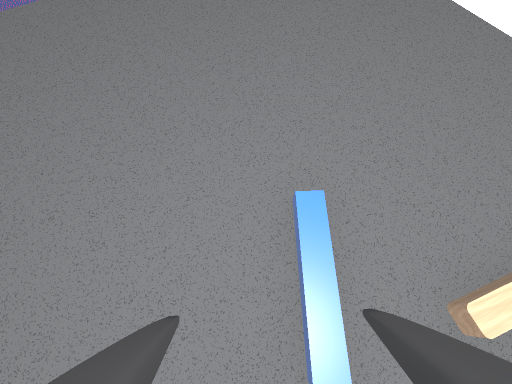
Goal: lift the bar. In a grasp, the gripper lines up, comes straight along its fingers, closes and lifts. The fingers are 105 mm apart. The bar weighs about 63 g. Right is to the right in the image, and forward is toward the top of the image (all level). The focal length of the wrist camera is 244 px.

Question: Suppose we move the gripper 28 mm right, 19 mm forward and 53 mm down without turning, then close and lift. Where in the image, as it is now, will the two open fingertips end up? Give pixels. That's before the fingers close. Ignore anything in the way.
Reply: (236, 288) and (365, 284)

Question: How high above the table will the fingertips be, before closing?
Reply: 10 mm

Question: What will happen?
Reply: It's held firmly, and lifts cleanly.
